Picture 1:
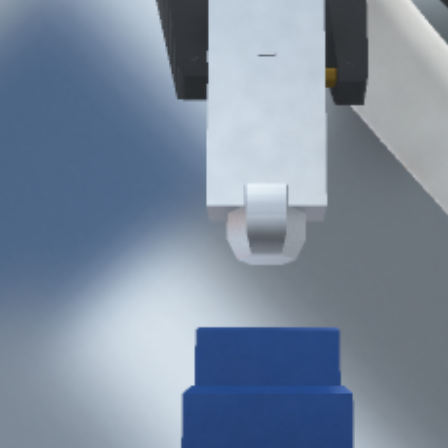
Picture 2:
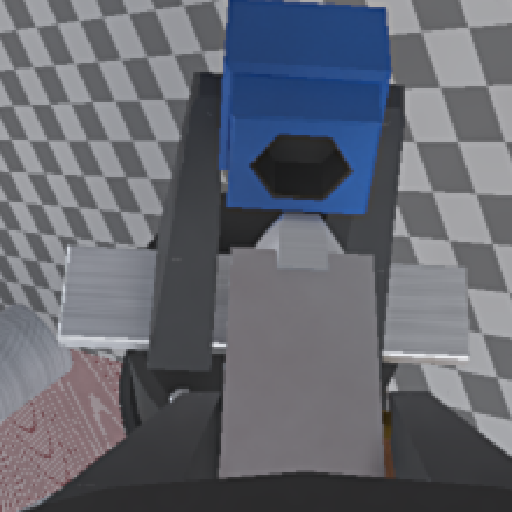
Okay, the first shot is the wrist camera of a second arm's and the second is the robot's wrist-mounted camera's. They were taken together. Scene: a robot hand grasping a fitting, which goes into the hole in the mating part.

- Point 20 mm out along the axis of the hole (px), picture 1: [267, 201]
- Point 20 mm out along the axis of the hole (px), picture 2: [301, 284]
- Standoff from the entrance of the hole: 11.1 mm
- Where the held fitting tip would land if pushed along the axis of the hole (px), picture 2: [299, 171]
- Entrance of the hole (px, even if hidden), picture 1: [267, 335]
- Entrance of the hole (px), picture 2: [301, 168]
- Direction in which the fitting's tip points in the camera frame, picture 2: [0.00, -0.72, 0.69]
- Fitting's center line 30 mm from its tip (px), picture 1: [266, 65]
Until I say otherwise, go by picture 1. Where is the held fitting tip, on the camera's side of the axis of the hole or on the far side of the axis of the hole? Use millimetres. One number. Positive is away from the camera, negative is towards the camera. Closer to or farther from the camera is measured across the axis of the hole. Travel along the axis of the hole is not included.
-0.6
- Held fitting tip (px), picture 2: [299, 232]
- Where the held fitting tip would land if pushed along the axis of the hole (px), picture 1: [266, 335]
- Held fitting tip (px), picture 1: [266, 259]
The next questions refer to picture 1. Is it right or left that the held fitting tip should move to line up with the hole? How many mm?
Right, 0.2 mm
